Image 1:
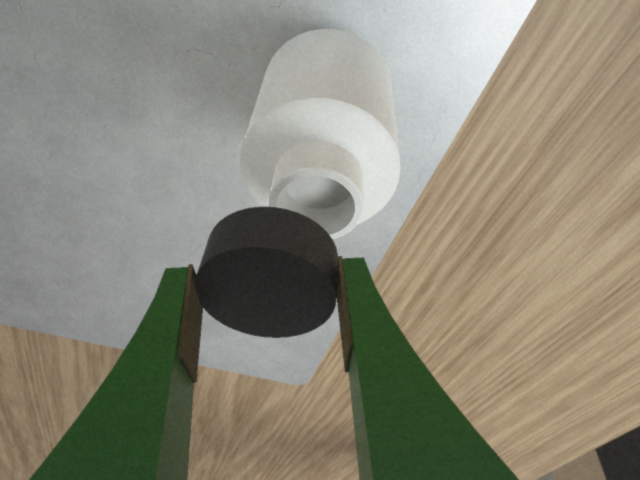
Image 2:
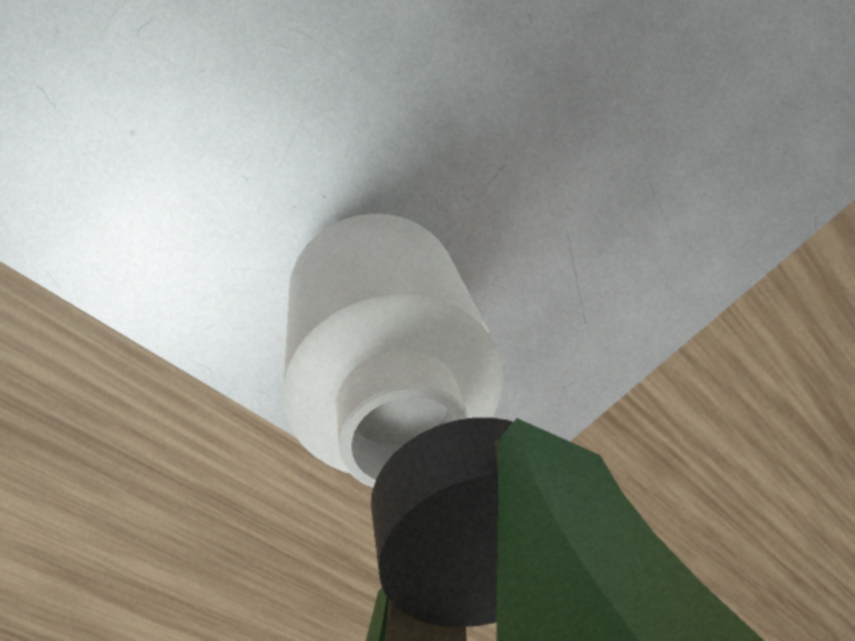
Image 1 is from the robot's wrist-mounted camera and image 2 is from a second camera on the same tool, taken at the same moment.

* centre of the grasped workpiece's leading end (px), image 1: (273, 255)
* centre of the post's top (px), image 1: (316, 207)
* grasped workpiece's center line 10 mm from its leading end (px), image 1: (267, 285)
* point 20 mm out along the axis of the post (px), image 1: (311, 256)
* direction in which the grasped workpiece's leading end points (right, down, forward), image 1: [0.06, -0.69, 0.72]
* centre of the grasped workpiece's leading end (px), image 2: (466, 493)
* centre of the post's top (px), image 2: (406, 442)
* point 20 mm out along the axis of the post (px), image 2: (422, 513)
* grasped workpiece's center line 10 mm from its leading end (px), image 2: (480, 538)
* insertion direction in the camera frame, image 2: [-0.17, -0.47, 0.86]
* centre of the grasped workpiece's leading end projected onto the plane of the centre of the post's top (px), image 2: (441, 412)
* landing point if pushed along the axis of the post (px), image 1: (283, 198)
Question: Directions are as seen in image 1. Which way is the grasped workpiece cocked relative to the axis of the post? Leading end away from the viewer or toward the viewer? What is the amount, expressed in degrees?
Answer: 0 degrees
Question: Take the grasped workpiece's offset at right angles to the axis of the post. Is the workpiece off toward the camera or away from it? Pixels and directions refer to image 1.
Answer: toward
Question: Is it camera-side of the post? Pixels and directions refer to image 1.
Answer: Yes.
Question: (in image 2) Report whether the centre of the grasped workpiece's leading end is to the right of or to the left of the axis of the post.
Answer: right
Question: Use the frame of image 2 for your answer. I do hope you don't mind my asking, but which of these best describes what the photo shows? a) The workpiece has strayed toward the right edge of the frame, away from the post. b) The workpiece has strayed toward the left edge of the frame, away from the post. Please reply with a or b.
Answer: a
